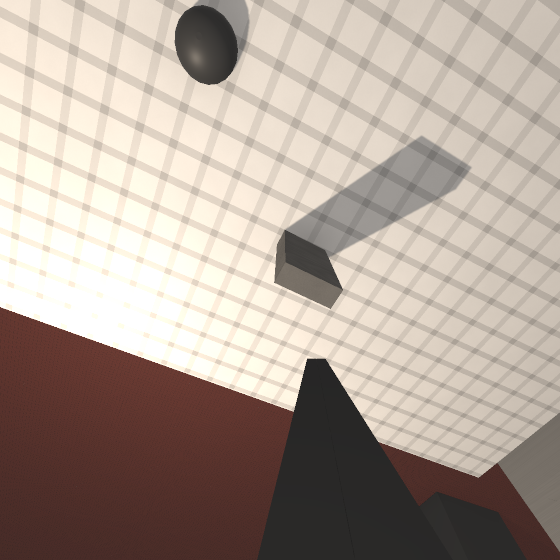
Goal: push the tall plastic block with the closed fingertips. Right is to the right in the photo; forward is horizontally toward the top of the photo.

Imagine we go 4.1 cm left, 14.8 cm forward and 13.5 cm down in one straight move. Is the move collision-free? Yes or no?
Yes
